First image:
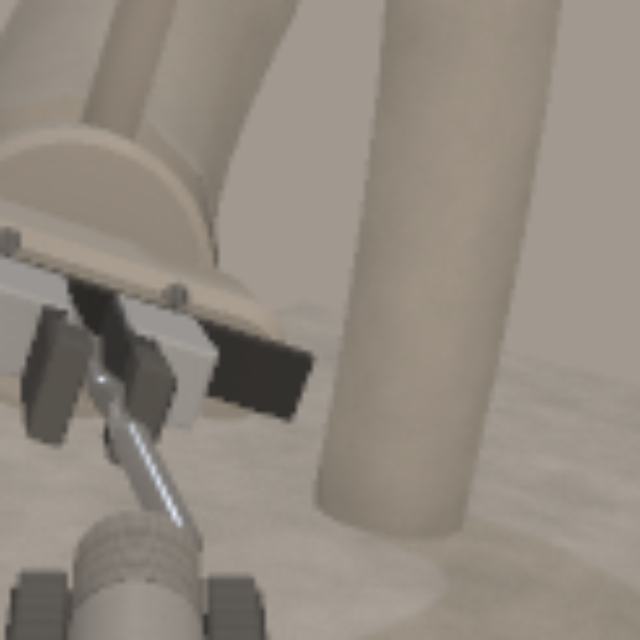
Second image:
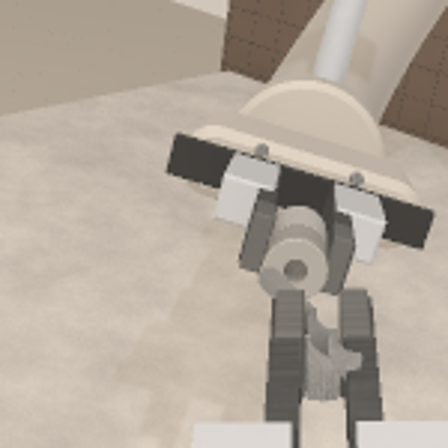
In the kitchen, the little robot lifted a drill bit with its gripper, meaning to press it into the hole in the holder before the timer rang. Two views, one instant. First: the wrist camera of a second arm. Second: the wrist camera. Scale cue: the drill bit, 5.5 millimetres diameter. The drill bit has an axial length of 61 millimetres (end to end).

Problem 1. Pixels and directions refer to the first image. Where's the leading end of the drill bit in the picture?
[184, 549]
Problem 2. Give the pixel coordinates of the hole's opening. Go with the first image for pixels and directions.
[137, 563]
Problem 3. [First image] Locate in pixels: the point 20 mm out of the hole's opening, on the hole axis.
[138, 486]
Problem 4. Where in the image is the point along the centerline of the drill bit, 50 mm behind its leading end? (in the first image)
[90, 357]
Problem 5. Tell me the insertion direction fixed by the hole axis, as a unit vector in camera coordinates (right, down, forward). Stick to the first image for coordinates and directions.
[0.00, 0.54, -0.84]
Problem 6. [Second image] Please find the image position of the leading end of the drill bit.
[268, 277]
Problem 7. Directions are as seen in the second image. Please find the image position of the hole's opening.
[295, 270]
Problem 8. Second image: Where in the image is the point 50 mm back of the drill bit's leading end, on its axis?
[333, 346]
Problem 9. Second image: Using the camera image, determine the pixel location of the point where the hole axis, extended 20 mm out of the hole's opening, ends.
[293, 295]
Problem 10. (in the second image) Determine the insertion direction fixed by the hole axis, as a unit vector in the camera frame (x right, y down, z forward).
[-0.01, -0.32, 0.95]
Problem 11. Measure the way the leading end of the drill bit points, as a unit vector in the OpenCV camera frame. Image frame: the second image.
[-0.30, -0.29, 0.91]
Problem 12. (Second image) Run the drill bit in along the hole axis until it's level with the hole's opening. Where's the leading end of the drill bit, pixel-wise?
[270, 270]
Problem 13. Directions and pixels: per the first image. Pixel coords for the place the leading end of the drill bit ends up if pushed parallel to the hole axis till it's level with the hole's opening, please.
[185, 575]
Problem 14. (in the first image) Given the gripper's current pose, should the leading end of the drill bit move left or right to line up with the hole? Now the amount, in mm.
left, 6.0 mm
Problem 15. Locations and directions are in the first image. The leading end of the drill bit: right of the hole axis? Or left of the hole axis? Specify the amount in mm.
right, 6.0 mm
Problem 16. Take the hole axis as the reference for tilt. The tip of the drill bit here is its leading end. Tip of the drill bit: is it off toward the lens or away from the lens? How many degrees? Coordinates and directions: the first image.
Away from the lens, 7°
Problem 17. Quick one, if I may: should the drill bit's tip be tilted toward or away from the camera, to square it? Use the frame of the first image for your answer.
Toward
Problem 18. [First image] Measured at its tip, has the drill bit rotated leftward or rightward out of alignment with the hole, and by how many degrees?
Rightward, 16°
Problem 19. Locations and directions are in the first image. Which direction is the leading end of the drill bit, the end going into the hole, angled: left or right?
right
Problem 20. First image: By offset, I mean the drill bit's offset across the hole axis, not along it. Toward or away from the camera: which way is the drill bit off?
Away from the camera
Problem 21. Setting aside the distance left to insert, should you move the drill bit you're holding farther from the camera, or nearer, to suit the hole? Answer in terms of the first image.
Nearer
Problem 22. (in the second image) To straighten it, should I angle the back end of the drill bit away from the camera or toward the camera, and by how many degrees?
Away from the camera, 3 degrees
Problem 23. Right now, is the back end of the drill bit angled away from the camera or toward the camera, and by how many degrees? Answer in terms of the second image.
Toward the camera, 3 degrees
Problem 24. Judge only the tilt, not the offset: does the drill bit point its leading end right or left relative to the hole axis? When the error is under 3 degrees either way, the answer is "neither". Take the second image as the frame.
left
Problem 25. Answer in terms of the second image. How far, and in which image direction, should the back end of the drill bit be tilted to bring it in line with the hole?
17° to the left
